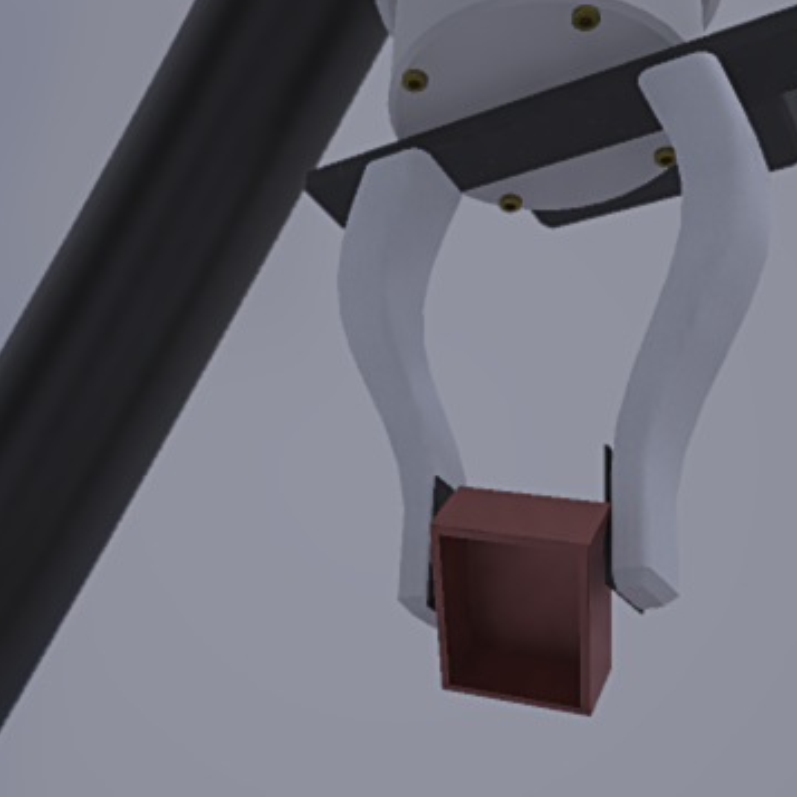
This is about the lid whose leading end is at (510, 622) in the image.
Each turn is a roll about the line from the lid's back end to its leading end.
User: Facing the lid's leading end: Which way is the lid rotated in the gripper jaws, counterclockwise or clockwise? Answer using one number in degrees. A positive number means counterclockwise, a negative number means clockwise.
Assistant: -17
